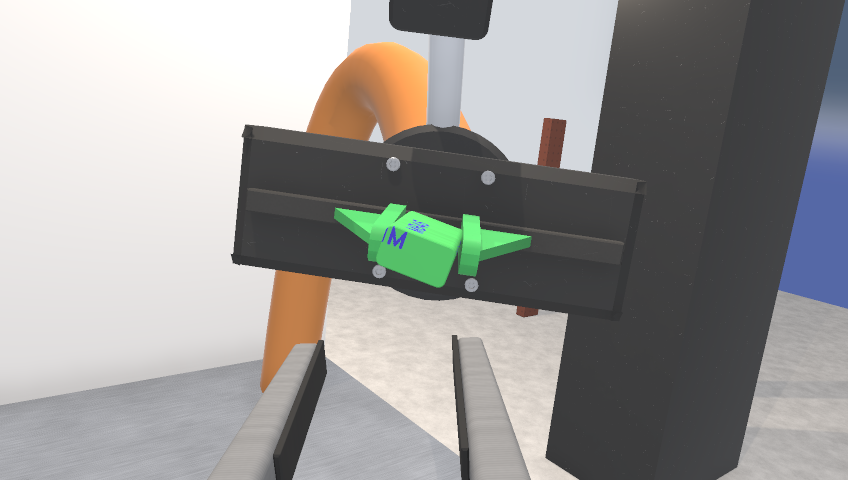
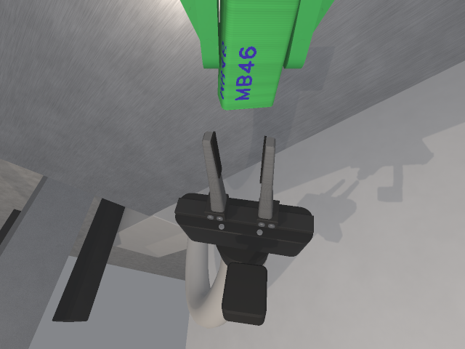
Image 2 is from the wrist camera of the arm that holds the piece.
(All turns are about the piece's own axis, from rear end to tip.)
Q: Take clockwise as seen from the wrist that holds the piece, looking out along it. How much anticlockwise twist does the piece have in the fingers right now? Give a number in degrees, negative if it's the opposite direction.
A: 12
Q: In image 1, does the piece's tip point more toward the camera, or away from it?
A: Toward
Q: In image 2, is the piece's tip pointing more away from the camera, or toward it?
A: Away
